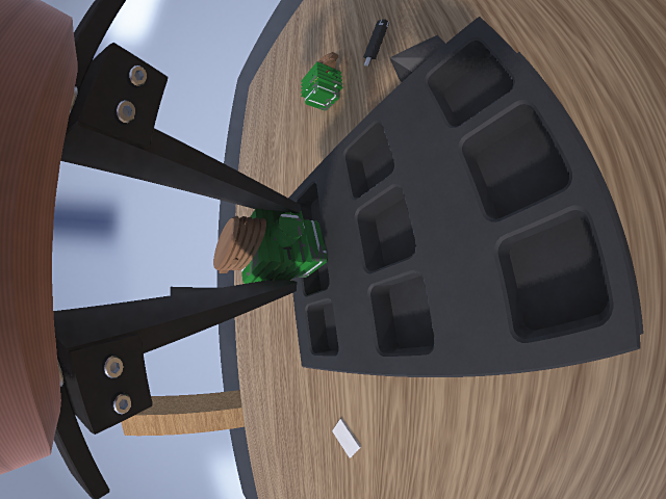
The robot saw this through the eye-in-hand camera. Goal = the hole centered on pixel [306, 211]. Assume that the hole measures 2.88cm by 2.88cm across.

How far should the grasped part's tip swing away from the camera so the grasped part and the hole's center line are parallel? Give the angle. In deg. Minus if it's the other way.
-3
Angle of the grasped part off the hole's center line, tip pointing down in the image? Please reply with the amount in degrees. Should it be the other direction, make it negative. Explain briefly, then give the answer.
Tip at (312, 250)
50 mm back along its center line: (225, 246)
If it were straight, that would be at (224, 244)
The difference has a component of 0.9 px down in the image
At about 2.05 px/mm, that's 0.9 / 2.05 = 0.4 mm
Its rear end leans asin(0.4 / 50) = 0° that way
Final answer: 0
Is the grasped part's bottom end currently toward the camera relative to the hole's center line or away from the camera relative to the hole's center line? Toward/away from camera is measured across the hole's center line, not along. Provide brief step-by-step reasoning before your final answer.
Tip at (312, 250), hole at (306, 211)
Gap along the axis ≈ 1.0 mm
Pushed straight in, it lands at (313, 250)
Its miss has a component of 11.4 px toward the camera
Scale that way ≈ 0.81 px/mm
Offset = 11.4 / 0.81 = 14.1 mm
Final answer: toward
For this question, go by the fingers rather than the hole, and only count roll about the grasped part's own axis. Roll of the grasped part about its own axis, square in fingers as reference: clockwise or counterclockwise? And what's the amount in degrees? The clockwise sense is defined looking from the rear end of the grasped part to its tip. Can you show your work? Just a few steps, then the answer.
Across its tip, its midline runs from (308, 231) to (316, 269)
Square in the fingers, that would run from (313, 228) to (311, 271)
So it's rolled about 27° counterclockwise
Final answer: counterclockwise, 27°
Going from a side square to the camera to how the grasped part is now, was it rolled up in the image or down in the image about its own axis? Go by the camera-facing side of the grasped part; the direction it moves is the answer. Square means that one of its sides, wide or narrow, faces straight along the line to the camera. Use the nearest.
up
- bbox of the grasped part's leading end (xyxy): [298, 221, 328, 277]
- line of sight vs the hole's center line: 63°
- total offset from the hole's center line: 26.1 mm
